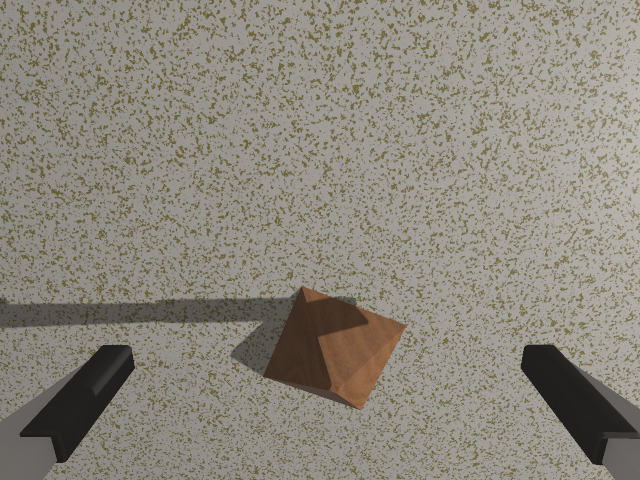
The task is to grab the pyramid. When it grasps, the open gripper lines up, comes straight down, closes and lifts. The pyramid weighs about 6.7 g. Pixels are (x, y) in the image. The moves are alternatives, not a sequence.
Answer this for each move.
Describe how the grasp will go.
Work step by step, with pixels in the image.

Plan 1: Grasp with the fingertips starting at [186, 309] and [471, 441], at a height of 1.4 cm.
Way in: clear.
The fingers overlap it by 0.6 cm from their tips.
They meet a corner or a slope.
That's too steep for friction to hold.
Answer: It slips out of the fingers as they lift.

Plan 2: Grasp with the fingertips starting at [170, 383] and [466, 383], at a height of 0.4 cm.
Way in: clear.
The fingers overlap it by 1.1 cm from their tips.
They meet a corner or a slope.
That's too steep for friction to hold.
Answer: It slips out of the fingers as they lift.
